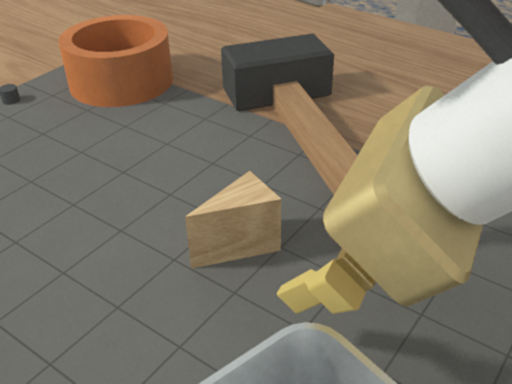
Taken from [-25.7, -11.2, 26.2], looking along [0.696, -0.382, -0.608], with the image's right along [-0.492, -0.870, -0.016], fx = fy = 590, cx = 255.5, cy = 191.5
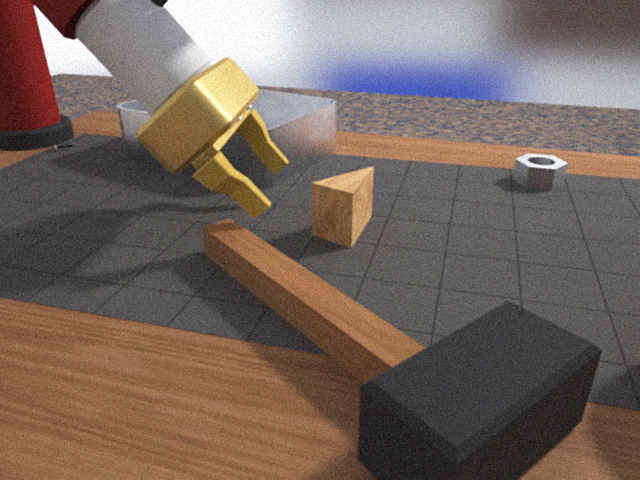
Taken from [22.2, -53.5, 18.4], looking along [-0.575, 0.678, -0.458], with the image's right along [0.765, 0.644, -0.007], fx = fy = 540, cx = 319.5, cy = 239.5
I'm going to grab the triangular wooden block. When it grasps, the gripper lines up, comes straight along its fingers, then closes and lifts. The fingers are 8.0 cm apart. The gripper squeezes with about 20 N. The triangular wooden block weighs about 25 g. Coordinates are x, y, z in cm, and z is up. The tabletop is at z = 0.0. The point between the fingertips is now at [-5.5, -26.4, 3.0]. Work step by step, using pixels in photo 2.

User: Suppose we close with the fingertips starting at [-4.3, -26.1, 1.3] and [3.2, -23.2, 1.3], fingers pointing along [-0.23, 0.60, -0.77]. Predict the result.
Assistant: Open fingertips: [287, 211] and [389, 225]
Their height above the table: 1.3 cm
Way in: clear.
The fingers overlap it by 3.5 cm from their tips.
Width at the pads: 3.3 cm
Once gripped, the pads press on it head-on.
Weight: about 25 g
Center of mass: [346, 206]
The pads can hold that.
Answer: It's held firmly, and lifts cleanly.
